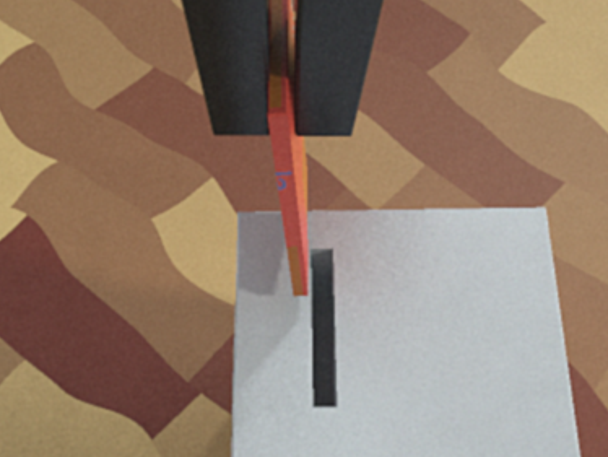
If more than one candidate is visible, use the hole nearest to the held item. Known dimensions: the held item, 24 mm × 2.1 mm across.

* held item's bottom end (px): (300, 229)
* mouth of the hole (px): (323, 324)
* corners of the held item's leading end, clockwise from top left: (293, 168), (307, 167), (308, 296), (293, 297)
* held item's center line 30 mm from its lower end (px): (280, 51)
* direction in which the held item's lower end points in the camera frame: [0.07, 0.43, 0.90]
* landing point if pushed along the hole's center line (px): (300, 235)
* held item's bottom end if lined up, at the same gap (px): (323, 320)

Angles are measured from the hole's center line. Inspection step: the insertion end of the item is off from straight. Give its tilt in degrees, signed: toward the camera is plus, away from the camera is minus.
6°

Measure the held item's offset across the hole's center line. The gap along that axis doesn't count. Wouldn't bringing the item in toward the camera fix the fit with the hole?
Yes

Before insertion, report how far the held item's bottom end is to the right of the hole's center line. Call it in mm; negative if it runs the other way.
-3.3

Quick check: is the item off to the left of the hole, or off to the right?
It's off to the left.

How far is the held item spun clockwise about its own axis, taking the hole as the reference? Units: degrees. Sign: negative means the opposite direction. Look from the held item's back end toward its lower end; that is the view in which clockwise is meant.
0
